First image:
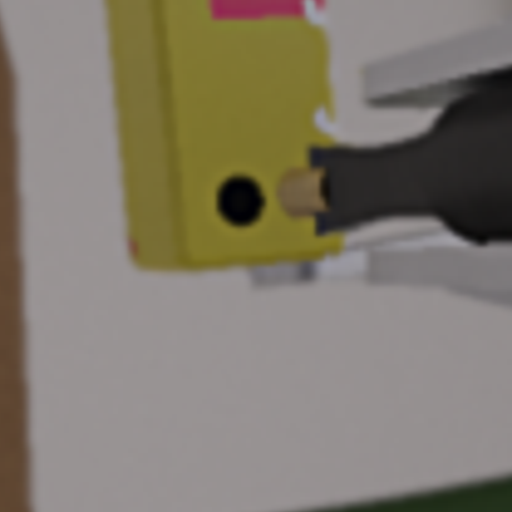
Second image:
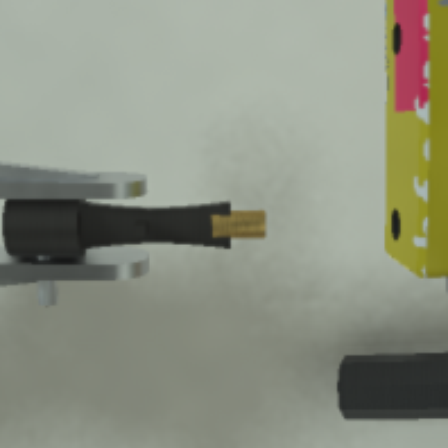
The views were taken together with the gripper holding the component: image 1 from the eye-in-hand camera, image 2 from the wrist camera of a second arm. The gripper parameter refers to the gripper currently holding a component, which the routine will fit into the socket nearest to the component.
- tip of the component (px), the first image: (300, 193)
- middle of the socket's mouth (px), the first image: (240, 201)
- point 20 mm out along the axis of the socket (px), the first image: (327, 192)
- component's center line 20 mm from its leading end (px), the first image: (413, 178)
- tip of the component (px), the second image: (265, 224)
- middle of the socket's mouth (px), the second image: (395, 224)
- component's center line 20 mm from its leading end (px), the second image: (144, 224)
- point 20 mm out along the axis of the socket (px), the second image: (276, 228)
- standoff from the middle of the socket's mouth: 21.5 mm
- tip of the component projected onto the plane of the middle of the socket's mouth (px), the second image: (389, 221)
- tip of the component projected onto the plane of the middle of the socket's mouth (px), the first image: (209, 202)
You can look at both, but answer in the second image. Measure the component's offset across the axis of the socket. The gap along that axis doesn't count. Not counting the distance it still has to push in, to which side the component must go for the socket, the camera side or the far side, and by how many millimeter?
To the camera side, 3.3 mm.
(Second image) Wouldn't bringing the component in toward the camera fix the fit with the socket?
Yes
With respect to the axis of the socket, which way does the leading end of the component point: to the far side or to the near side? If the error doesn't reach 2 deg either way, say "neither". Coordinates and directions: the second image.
neither
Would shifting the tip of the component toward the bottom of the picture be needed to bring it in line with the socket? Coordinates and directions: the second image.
yes
